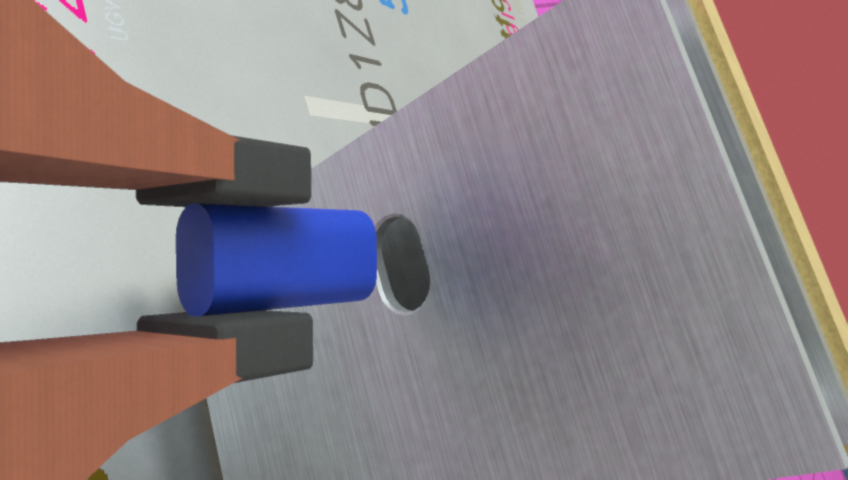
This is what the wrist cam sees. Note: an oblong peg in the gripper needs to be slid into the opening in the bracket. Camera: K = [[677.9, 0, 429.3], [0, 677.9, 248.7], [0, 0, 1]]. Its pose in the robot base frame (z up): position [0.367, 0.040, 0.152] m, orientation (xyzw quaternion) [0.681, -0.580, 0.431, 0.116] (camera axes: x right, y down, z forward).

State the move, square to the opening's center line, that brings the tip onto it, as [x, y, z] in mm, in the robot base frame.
[-1.7, -0.6, 0.1]
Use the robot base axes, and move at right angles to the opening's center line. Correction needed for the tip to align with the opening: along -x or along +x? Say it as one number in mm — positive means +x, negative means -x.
-1.7
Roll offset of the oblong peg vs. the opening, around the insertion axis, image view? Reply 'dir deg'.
cw 19.0
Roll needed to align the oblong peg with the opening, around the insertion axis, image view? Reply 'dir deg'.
ccw 19.0
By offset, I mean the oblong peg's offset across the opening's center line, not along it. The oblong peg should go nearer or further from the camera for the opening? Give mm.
Nearer, 0.6 mm.
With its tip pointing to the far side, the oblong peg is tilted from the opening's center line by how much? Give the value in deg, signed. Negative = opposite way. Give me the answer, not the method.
-0.7
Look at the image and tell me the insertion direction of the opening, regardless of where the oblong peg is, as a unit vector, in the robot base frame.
[0.33, -0.94, 0.00]
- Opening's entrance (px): (398, 264)
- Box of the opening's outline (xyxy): [370, 216, 428, 311]
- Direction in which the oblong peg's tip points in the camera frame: [0.65, -0.01, 0.76]
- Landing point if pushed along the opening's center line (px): (395, 254)
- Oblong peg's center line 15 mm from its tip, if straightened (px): (280, 257)
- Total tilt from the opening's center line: 0.7°
